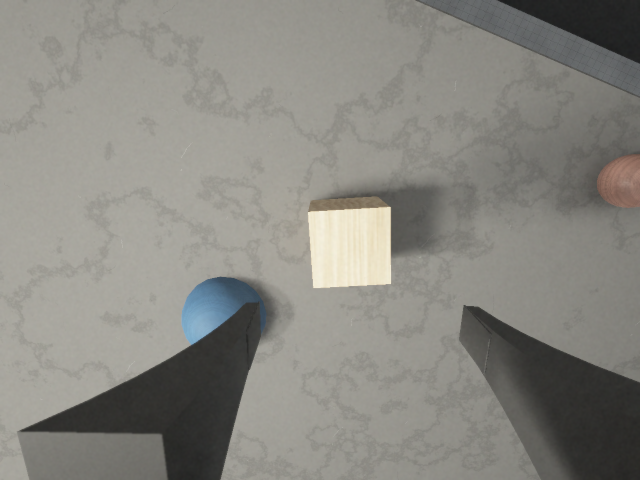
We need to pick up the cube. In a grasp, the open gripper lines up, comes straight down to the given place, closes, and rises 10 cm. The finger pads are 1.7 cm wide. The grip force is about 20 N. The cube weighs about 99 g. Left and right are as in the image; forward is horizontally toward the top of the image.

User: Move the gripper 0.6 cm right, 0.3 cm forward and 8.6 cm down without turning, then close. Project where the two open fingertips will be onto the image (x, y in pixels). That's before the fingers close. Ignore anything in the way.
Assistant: [291, 253] and [418, 255]

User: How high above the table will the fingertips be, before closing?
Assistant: 6.2 cm

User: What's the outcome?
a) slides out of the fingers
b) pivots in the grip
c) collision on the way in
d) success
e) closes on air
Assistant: e

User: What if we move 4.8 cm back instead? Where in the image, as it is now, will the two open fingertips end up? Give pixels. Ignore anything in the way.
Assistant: [265, 413] and [449, 417]

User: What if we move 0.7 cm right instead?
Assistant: [275, 319] and [476, 323]

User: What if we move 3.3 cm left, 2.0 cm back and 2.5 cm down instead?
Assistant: [207, 331] and [373, 333]

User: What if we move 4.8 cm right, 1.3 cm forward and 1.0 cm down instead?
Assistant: [372, 282] and [564, 286]

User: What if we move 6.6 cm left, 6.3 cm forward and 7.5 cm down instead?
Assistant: [166, 162] and [309, 164]

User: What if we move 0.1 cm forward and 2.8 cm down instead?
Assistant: [270, 290] and [439, 292]

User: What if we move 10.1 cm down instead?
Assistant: [285, 251] and [404, 253]
